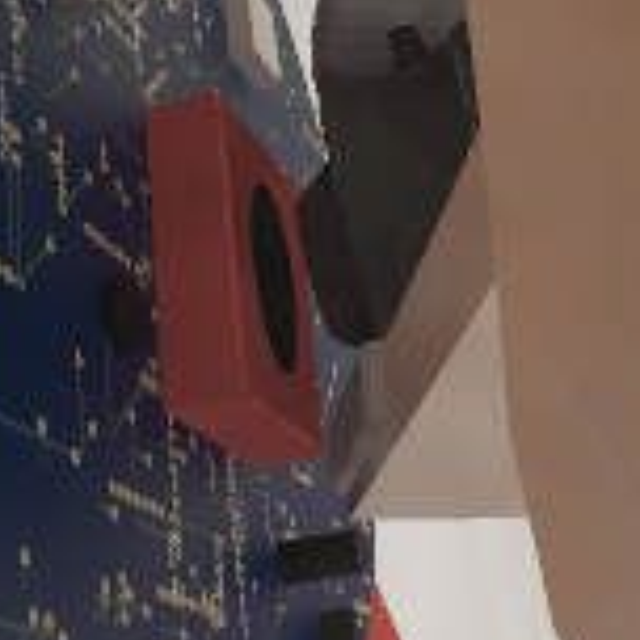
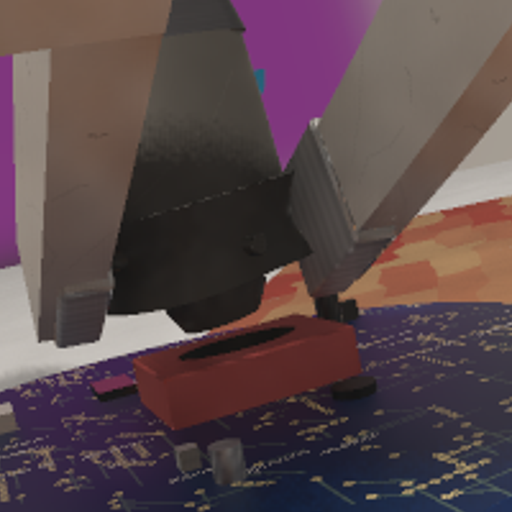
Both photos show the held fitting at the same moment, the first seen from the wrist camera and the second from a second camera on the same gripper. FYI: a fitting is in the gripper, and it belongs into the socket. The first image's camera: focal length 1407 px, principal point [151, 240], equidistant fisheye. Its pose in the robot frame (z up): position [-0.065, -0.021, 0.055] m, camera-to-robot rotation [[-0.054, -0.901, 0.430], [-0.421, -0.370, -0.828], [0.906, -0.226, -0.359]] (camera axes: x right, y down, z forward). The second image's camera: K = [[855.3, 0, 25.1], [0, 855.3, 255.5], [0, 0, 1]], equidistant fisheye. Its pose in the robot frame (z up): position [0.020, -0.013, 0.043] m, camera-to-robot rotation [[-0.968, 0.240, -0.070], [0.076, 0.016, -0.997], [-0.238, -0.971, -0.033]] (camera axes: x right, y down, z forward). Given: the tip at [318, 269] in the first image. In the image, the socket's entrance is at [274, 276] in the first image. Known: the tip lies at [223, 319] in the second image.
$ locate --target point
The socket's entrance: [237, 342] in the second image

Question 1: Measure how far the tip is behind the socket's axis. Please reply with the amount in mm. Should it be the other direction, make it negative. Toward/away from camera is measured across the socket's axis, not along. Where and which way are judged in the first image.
2
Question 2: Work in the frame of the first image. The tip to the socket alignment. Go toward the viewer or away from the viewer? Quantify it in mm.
Toward, 2 mm
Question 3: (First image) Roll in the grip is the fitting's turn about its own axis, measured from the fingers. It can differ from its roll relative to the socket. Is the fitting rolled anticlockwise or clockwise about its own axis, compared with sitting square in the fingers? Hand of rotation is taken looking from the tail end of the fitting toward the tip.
Anticlockwise
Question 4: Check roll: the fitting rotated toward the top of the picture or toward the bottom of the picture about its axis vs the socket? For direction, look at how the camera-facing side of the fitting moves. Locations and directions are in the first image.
Down
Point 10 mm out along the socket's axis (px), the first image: [381, 251]
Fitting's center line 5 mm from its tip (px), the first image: [370, 254]
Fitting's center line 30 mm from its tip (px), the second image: [169, 121]
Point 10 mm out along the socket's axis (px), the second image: [222, 276]
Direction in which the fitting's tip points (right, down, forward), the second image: [0.28, 0.96, 0.05]
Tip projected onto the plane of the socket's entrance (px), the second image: [228, 342]
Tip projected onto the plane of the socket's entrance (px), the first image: [282, 277]
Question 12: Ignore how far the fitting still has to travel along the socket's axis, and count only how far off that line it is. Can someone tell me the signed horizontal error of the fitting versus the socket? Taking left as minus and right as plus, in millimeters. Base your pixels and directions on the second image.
-1 mm
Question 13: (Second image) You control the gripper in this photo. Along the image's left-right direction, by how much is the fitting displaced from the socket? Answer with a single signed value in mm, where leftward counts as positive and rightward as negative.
+1 mm
